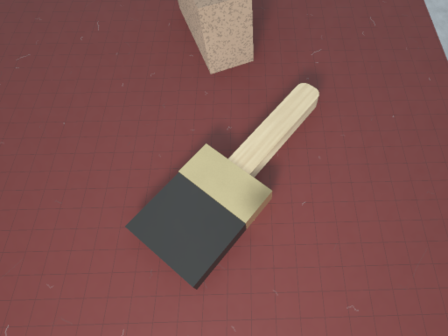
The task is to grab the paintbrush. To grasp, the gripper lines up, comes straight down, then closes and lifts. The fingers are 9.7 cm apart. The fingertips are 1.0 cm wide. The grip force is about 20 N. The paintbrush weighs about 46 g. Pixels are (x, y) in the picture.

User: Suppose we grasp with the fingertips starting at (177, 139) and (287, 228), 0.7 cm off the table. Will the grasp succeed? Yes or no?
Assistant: Yes
